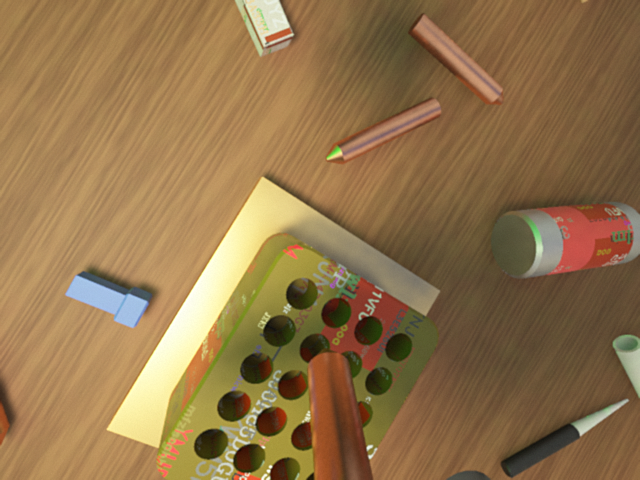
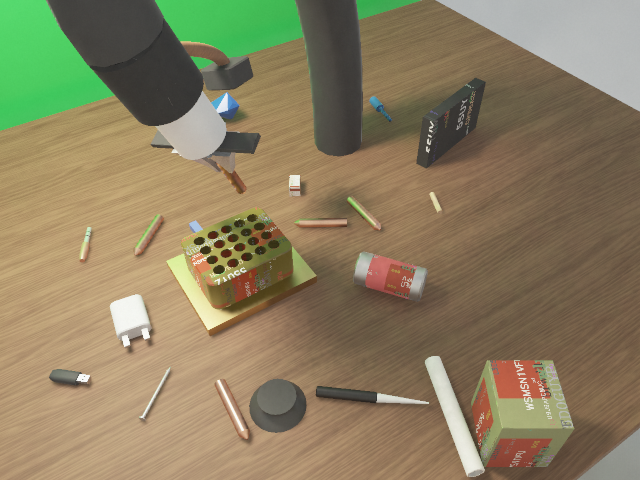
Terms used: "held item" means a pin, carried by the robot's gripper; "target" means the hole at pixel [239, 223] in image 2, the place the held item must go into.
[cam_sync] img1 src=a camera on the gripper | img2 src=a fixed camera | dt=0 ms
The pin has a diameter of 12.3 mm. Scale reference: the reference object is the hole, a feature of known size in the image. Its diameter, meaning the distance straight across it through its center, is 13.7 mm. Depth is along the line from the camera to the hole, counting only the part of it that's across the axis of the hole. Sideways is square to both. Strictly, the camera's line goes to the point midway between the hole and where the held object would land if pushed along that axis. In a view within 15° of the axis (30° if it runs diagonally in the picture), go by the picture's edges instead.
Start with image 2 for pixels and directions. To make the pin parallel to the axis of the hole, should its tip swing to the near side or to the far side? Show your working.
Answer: Tip at (244, 193)
30 mm back along its center line: (233, 177)
If it were straight, that would be at (241, 173)
The difference has a component of 2.4 px to the near side
At about 0.57 px/mm, that's 2.4 / 0.57 = 4.2 mm
Its tail end leans asin(4.2 / 30) = 8° that way, so its tip points to the far side
=> Near side
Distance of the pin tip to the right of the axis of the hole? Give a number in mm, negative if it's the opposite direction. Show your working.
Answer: Tip at (244, 193), hole at (239, 223)
Gap along the axis ≈ 44.6 mm
Pushed straight in, it lands at (248, 220)
Its miss has a component of 9.1 px right
Scale that way ≈ 0.83 px/mm
Offset = 9.1 / 0.83 = 11.0 mm
=> 11.0
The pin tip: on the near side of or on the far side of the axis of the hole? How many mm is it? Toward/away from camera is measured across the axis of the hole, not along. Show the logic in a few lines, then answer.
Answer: Image 2: tip at (244, 193), hole at (239, 223)
Image 1: tip at (326, 351), hole at (279, 331)
Let g be the gap along the axis, d the offset away from image 2's camera, and s the offset to the right in image 2
s ≈ 11.1 mm
In image 2 it looks 34.4 mm out along the axis: 0.72 g + 0.7 d - 0.01 s = 34.4
In image 1 it looks 11.6 mm out along the axis: 0.39 g - 0.9 d - 0.22 s = 11.6
Solving: g = 44.4 mm, d = 3.6 mm
=> 3.6 mm to the far side
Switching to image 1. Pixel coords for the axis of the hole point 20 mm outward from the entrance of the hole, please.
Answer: (288, 350)
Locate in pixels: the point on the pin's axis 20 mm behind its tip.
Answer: (333, 405)
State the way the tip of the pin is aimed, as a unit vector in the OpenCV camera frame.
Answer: [-0.09, -0.43, 0.90]
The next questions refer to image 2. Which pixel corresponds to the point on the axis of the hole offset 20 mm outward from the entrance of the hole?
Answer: (237, 211)
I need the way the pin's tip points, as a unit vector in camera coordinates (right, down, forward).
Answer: [0.29, 0.49, 0.82]
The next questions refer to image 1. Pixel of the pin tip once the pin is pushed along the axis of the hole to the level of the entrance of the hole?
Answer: (295, 307)
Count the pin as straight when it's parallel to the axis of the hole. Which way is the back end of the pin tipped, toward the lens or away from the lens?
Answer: Away from the lens
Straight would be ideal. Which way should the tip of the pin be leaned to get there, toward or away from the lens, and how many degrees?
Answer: Away from the lens, 12°
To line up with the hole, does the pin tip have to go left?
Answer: Yes
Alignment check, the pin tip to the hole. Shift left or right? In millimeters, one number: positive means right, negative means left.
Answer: -10.4
